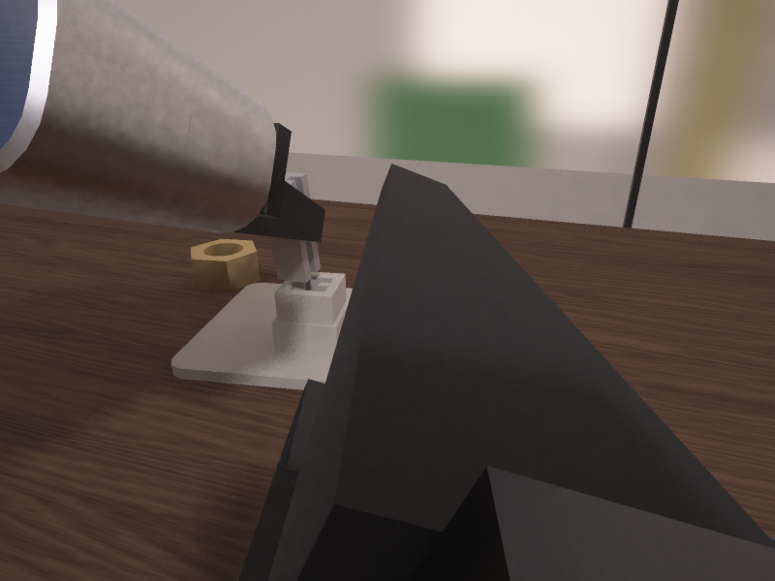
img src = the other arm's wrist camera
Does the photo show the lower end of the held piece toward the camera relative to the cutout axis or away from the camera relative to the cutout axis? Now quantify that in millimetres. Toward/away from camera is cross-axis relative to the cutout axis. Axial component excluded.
Toward, 0.1 mm

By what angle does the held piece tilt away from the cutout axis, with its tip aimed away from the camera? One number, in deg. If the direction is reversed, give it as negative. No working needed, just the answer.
+4.8

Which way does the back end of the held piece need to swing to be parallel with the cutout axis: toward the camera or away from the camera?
Away

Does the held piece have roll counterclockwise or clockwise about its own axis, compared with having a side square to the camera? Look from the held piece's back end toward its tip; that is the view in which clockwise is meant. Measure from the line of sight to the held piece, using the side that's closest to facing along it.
Clockwise

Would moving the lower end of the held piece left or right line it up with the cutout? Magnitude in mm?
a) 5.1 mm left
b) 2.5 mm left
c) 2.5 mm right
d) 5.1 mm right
d

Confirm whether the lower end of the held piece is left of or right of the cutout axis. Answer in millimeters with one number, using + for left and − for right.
+5.1

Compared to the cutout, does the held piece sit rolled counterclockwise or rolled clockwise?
Clockwise

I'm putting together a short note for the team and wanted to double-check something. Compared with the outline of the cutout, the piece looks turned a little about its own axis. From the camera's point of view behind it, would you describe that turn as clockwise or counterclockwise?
Clockwise
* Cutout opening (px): [311, 282]
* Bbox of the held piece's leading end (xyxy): [279, 264, 319, 282]
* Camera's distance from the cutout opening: 23.7 cm
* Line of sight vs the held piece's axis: 63.1 deg
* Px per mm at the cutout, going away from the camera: 0.8
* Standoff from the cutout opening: 5.0 mm
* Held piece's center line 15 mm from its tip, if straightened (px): [297, 242]
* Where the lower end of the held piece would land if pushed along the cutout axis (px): [300, 283]
